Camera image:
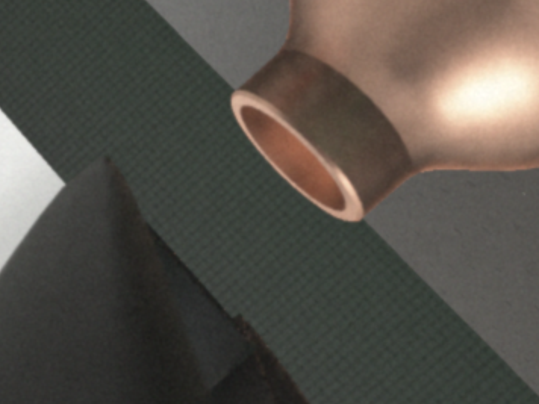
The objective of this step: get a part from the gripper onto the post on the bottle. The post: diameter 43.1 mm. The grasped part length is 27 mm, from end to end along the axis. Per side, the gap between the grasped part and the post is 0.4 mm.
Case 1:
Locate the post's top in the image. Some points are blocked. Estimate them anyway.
(290, 158)
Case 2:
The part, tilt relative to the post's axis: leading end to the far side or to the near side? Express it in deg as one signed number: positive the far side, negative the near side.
0
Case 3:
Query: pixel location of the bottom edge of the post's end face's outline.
(351, 220)
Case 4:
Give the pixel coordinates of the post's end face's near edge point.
(307, 141)
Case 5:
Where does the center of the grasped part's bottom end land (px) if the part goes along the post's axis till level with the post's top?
(303, 162)
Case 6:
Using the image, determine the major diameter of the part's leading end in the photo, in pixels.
209
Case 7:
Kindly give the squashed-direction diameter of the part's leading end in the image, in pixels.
6
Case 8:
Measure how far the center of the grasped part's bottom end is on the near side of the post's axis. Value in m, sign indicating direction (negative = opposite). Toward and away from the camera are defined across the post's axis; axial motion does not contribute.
0.0067
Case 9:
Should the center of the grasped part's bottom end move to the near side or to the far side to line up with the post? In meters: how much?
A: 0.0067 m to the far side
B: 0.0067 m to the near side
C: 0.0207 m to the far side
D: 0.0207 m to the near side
A
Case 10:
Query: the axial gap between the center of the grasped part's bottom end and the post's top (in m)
0.0372
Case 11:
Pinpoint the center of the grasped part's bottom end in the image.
(184, 267)
